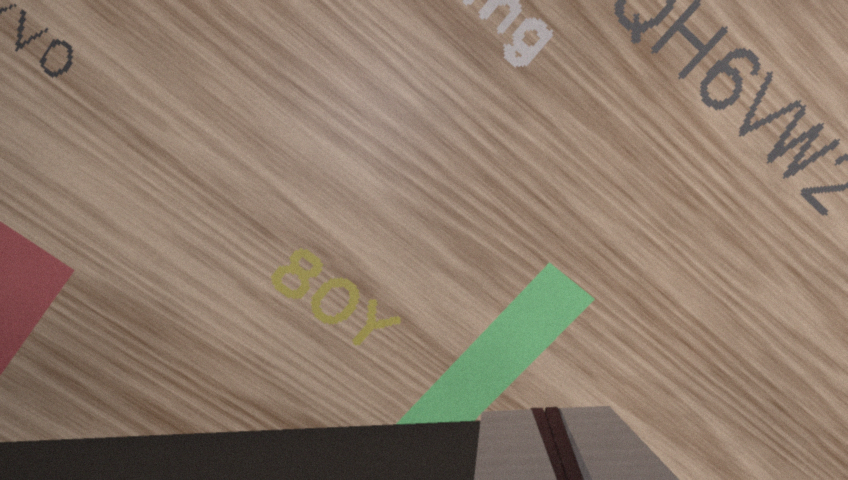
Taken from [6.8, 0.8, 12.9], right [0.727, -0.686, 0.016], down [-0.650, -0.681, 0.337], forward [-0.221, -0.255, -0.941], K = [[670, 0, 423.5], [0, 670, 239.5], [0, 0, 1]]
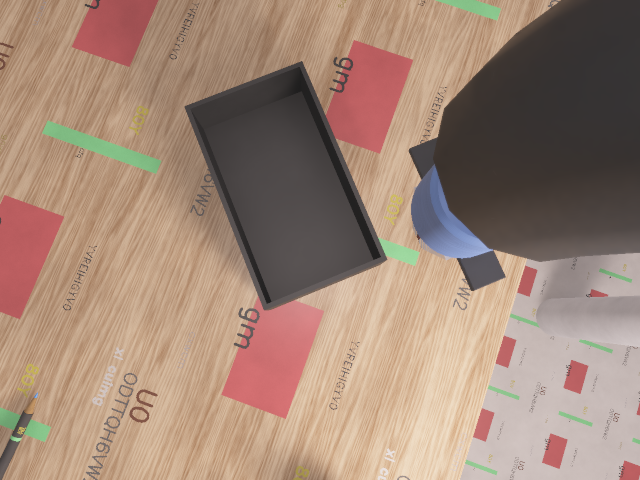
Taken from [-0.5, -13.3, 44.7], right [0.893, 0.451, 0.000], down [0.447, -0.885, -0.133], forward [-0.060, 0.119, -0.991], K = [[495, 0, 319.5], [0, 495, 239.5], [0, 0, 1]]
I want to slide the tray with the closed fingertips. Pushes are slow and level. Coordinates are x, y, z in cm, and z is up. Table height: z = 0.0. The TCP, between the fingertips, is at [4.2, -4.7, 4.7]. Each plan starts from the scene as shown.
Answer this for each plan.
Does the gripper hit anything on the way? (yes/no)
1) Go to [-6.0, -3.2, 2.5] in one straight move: yes
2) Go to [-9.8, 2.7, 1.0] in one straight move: yes
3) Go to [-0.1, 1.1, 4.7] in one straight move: no
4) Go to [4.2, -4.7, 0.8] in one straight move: no
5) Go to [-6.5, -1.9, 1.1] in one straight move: yes
